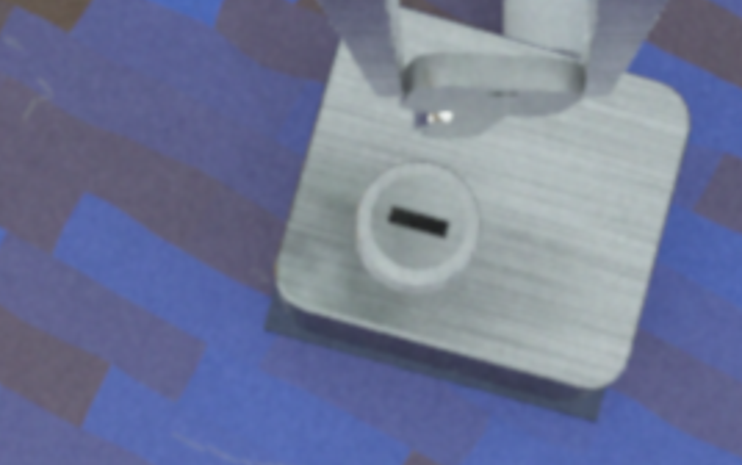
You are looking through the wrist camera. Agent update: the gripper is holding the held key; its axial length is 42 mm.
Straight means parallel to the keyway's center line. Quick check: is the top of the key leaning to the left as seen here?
No.

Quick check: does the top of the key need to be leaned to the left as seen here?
Yes.

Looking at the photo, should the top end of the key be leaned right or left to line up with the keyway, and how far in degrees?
Left, 7°

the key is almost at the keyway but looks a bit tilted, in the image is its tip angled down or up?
its tip is angled up.

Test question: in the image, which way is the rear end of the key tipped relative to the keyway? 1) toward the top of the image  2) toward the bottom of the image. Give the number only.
2

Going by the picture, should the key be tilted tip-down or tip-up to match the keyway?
tip-down

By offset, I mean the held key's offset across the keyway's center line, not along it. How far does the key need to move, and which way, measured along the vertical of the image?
4.3 mm toward the bottom

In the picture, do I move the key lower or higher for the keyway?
Move it lower in the picture.

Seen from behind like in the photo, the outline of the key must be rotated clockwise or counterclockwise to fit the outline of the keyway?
clockwise

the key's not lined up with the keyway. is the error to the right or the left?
to the right

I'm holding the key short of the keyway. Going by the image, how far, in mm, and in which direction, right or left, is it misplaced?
1.0 mm, right

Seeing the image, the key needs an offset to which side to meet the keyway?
The left
